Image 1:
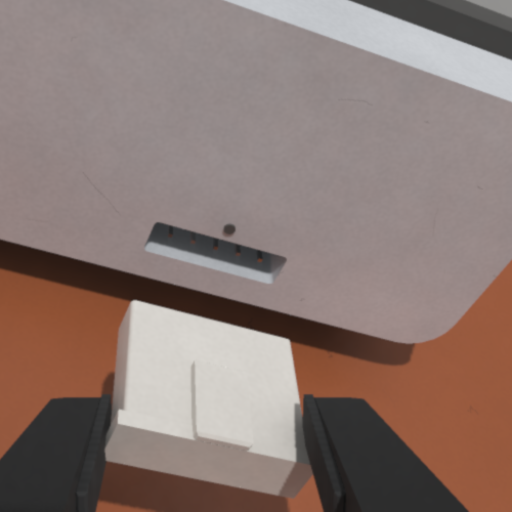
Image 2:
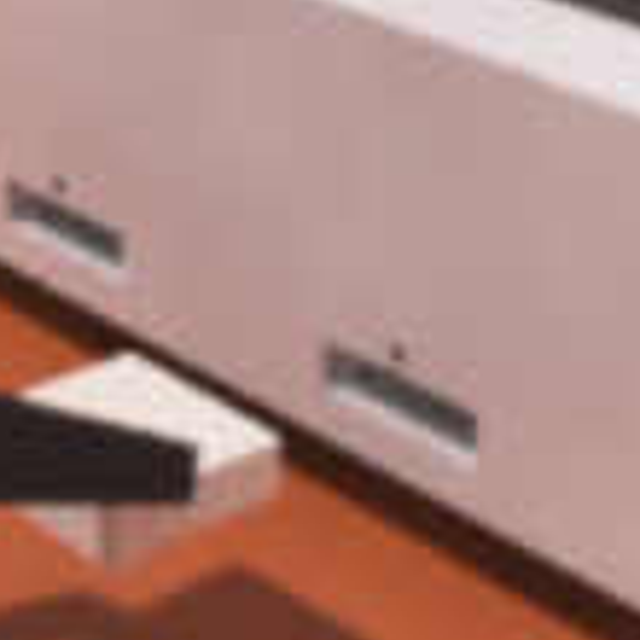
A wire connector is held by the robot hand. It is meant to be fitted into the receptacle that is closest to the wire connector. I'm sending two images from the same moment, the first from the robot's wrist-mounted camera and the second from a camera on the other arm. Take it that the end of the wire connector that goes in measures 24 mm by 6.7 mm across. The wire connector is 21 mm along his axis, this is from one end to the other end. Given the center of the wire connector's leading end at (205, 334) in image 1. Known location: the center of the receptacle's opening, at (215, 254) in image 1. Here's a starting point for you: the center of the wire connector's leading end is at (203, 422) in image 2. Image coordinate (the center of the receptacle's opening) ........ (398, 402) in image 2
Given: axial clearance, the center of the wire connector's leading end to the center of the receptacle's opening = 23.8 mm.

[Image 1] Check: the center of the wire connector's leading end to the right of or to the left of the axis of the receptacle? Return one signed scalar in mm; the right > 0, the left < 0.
-2

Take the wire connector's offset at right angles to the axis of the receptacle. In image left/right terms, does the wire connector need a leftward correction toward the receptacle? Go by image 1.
No

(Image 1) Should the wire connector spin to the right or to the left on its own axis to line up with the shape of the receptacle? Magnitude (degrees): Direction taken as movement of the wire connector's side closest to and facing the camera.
0 degrees

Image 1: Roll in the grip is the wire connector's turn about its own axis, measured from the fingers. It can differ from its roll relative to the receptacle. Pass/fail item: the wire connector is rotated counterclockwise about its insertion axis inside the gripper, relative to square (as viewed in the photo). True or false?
False

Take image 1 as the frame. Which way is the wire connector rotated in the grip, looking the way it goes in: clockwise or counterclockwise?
clockwise

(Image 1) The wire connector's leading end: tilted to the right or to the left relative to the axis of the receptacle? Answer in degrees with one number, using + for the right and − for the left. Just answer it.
-1

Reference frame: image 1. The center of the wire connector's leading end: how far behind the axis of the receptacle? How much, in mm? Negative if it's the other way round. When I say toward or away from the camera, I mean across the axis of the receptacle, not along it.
-6

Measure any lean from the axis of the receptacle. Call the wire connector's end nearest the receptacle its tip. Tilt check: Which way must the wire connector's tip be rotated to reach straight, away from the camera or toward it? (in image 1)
The tip must be rotated 2° toward the camera.
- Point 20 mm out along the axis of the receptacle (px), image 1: (218, 343)
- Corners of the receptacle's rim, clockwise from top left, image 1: (155, 221), (288, 258), (272, 284), (142, 250)
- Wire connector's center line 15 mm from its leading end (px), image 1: (208, 421)
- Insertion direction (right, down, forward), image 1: [0.00, -0.63, 0.78]
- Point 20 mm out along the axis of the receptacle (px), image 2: (259, 468)
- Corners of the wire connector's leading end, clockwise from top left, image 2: (129, 352), (281, 437), (280, 495), (130, 408)
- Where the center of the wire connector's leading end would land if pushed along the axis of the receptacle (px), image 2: (371, 347)
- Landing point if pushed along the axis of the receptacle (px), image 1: (203, 226)

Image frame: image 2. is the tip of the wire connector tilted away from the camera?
yes

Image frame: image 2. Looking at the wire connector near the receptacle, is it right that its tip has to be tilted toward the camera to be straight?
Yes
